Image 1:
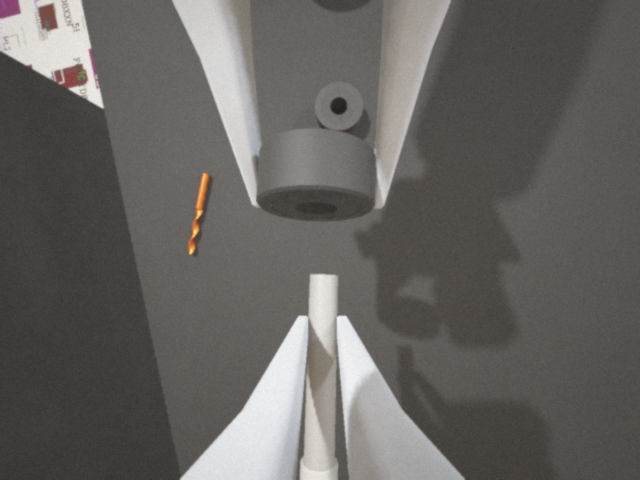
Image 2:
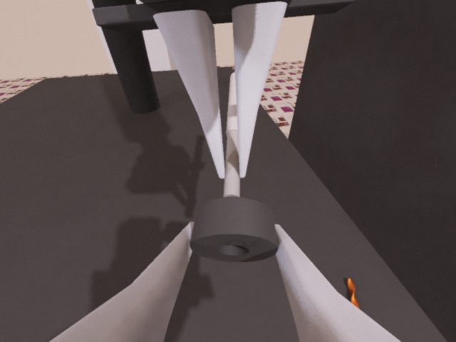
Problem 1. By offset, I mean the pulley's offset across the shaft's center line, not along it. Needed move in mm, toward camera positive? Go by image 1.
-16.6 mm

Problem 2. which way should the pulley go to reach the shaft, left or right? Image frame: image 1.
right

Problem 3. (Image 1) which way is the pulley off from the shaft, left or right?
left

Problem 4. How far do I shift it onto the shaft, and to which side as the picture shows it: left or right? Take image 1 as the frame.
3.3 mm to the right
